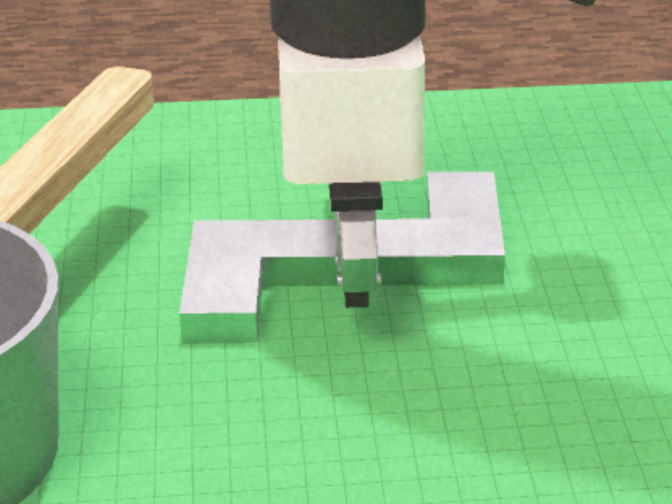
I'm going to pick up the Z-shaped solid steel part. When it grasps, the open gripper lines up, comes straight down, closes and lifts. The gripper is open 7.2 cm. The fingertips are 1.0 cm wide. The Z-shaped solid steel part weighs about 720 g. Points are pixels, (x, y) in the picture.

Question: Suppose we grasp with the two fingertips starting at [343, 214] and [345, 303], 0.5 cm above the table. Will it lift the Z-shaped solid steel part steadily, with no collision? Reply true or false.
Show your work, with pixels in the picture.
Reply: Way in: clear.
The fingers overlap it by 0.9 cm from their tips.
Width at the pads: 2.9 cm
Once gripped, the pads press on it head-on.
Weight: about 720 g
Center of mass: [347, 252], 0.2 cm horizontally from the middle of where it's gripped
The pads can hold that.
Answer: true
